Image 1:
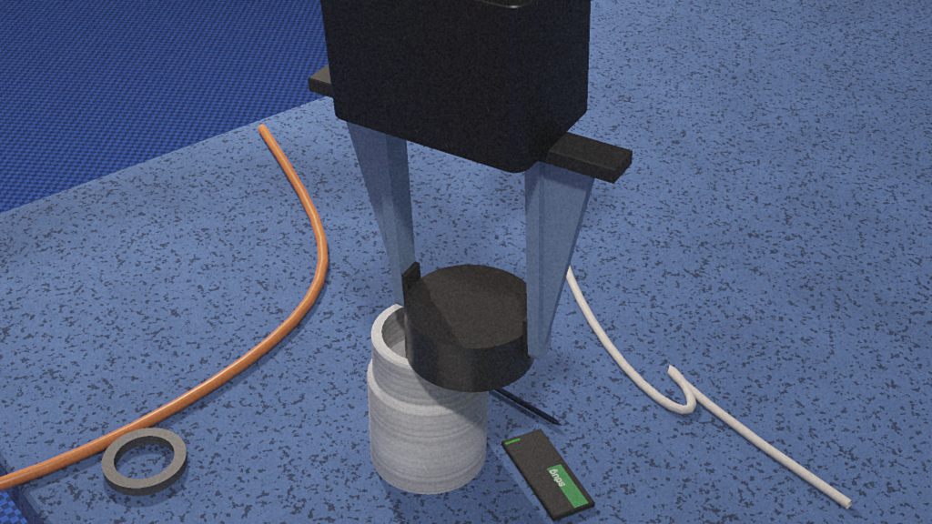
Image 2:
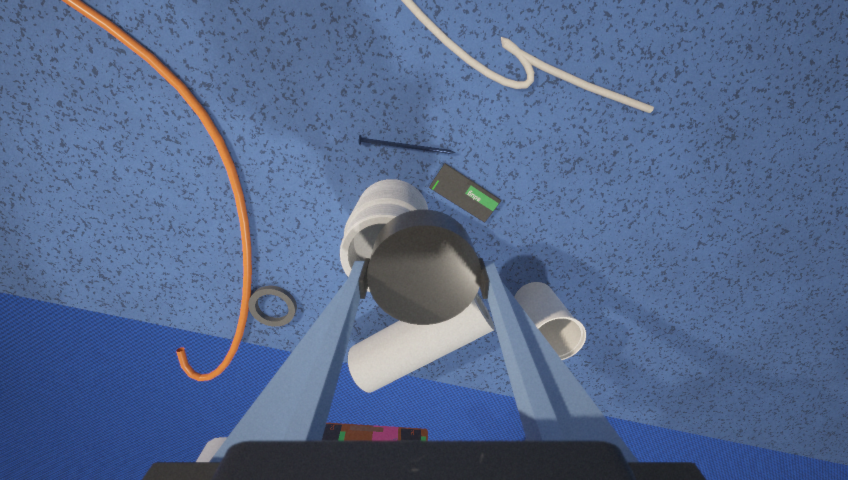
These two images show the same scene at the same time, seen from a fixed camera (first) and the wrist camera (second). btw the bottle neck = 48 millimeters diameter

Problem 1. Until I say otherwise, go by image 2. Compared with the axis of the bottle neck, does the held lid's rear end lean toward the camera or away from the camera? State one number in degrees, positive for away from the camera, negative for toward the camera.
0
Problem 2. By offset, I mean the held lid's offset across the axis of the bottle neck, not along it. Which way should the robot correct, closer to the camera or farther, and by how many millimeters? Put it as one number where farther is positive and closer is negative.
+1.9 mm
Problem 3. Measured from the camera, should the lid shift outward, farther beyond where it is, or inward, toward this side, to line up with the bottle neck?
Outward
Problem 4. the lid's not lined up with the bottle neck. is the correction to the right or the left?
to the left
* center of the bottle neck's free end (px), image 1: (428, 330)
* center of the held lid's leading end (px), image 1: (470, 348)
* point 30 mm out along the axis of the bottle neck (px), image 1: (428, 273)
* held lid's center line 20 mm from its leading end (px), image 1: (471, 310)
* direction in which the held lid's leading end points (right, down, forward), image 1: [-0.02, 0.81, 0.59]
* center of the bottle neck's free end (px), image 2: (384, 257)
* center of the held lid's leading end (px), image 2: (423, 257)
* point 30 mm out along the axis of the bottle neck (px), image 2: (379, 287)
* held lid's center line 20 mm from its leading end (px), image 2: (424, 275)
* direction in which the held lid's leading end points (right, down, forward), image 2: [-0.03, -0.40, 0.92]
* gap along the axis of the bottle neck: 0.1 mm
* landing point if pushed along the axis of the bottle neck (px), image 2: (423, 256)
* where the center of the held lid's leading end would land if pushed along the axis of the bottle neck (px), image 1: (470, 348)
